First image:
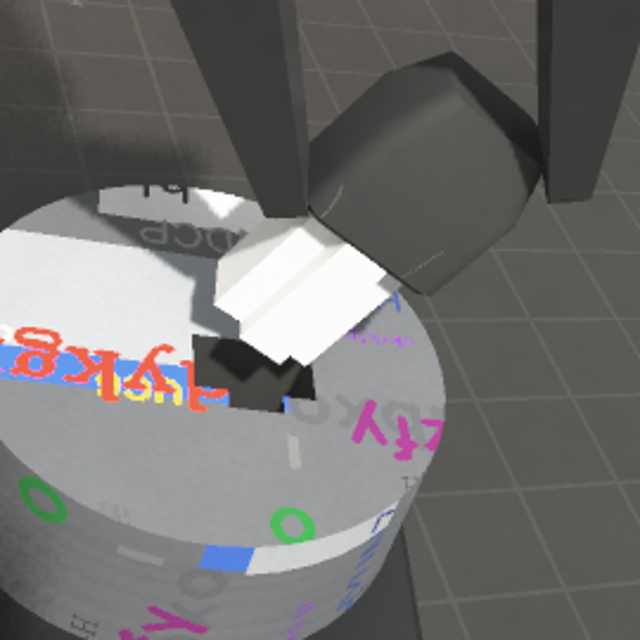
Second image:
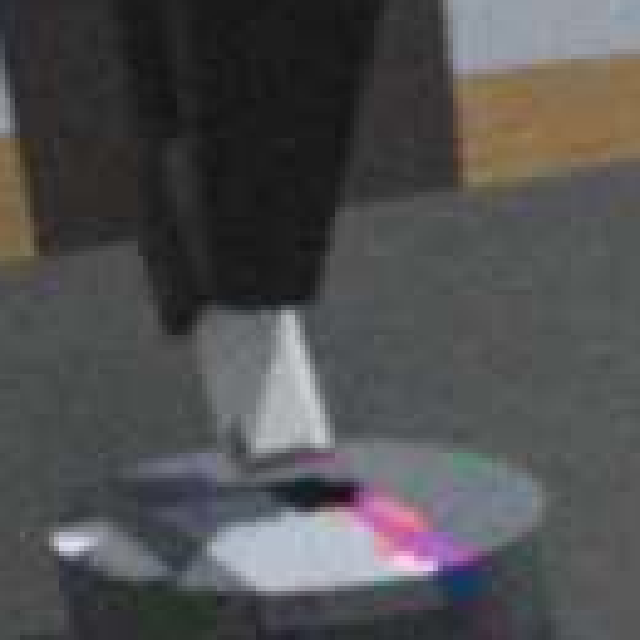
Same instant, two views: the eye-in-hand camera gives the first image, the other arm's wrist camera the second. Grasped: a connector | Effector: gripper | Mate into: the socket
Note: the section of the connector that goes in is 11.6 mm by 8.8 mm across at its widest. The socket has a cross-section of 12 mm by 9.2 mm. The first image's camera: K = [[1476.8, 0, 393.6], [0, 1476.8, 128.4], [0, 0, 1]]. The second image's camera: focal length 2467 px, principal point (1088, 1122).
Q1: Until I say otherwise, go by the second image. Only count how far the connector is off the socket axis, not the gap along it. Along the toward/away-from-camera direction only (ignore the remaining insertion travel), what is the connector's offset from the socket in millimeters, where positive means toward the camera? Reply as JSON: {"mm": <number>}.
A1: {"mm": 1.2}
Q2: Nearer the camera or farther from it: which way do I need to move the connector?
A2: Farther from it.
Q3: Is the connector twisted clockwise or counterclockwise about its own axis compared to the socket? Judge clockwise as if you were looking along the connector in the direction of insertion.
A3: clockwise
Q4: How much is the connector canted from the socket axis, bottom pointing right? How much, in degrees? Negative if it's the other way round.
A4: 8
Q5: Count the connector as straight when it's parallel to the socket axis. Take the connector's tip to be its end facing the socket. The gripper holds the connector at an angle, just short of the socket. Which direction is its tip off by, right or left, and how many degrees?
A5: Right, 8 degrees
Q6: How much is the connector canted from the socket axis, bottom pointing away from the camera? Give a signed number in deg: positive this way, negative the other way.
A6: -26
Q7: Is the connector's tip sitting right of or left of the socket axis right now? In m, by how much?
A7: left, 0.0030 m
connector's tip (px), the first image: (260, 314)
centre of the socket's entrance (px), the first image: (253, 366)
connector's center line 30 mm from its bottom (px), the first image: (480, 123)
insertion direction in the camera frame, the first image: [-0.30, 0.79, 0.54]
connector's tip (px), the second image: (275, 461)
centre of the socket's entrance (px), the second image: (310, 494)
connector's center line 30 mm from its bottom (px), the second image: (187, 161)
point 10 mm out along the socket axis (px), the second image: (296, 397)
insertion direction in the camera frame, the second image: [-0.03, 0.85, 0.53]
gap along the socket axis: 0.0040 m
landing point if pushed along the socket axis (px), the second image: (280, 499)
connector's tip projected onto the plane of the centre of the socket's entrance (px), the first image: (250, 343)
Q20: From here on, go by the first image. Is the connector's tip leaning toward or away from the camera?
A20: It's leaning toward the camera.
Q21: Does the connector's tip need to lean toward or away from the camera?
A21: It needs to lean away from the camera.
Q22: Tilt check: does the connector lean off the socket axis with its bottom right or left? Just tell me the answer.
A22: left
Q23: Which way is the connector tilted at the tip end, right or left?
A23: Left
